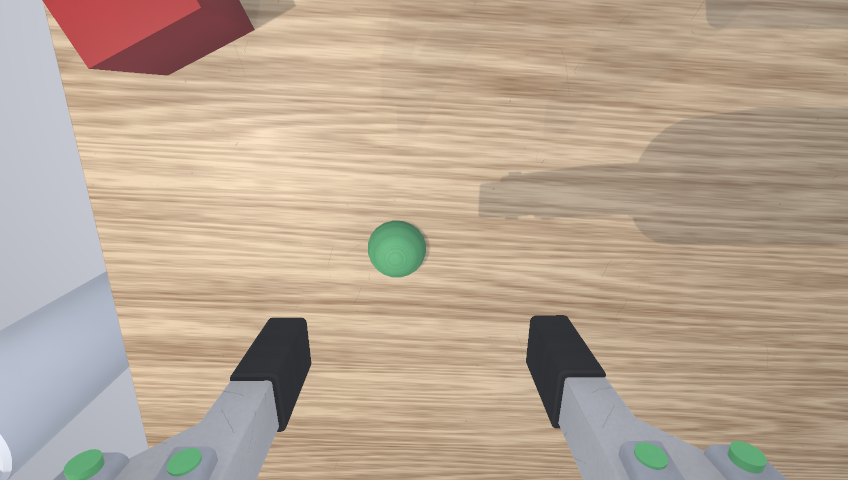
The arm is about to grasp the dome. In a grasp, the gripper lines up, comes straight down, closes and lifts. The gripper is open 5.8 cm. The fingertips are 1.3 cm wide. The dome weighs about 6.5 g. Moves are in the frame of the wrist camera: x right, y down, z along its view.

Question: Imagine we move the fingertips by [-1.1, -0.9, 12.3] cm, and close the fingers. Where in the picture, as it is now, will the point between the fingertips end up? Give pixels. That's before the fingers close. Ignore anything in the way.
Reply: [402, 270]

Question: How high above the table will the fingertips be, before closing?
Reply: 1.1 cm

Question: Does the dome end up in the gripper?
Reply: No
